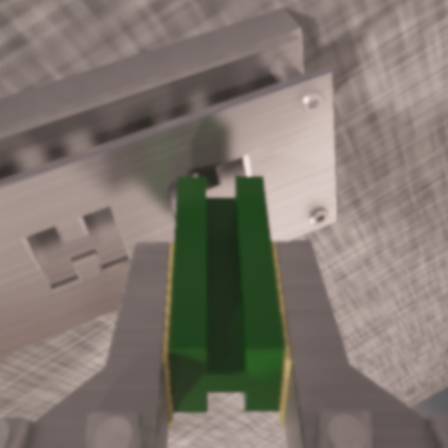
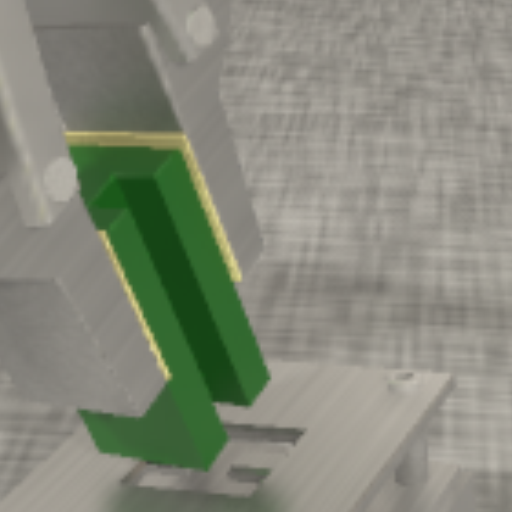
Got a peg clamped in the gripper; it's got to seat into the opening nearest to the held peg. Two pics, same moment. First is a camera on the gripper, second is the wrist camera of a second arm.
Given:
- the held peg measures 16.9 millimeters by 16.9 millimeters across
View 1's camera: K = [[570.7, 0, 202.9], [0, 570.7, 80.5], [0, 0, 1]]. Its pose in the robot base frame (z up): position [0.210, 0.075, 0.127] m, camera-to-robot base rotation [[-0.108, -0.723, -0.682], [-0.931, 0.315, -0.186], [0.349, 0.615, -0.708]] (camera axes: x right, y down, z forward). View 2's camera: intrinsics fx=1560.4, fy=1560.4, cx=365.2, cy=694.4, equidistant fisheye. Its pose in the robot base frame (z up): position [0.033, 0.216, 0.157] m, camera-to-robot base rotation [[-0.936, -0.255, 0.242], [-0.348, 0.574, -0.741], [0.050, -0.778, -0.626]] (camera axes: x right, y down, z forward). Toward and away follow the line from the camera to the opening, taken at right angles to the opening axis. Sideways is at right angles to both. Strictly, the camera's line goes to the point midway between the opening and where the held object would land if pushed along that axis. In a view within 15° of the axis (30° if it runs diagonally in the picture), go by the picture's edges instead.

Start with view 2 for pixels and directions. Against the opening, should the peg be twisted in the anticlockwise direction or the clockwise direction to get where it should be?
anticlockwise
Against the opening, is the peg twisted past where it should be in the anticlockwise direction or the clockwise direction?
clockwise
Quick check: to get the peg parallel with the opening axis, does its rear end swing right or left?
Right
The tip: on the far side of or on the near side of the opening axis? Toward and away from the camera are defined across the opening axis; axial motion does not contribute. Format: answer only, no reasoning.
Far side
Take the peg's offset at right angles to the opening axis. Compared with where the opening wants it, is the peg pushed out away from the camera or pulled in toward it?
Pushed out
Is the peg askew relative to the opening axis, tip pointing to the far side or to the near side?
Far side
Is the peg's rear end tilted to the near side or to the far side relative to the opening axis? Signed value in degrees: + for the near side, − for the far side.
15
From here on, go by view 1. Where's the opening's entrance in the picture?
(213, 200)
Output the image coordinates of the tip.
(220, 206)
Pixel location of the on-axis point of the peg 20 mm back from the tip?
(223, 288)
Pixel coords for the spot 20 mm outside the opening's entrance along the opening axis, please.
(249, 272)
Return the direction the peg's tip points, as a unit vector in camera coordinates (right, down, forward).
[0.00, -0.54, 0.84]
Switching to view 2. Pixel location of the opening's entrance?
(214, 455)
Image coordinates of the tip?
(185, 416)
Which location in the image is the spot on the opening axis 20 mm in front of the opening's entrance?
(193, 312)
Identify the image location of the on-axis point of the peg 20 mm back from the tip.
(132, 299)
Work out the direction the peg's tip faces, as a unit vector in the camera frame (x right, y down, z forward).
[0.24, 0.58, 0.78]
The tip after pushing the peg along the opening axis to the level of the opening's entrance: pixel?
(191, 453)
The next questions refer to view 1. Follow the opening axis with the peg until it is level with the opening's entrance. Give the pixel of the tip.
(211, 189)
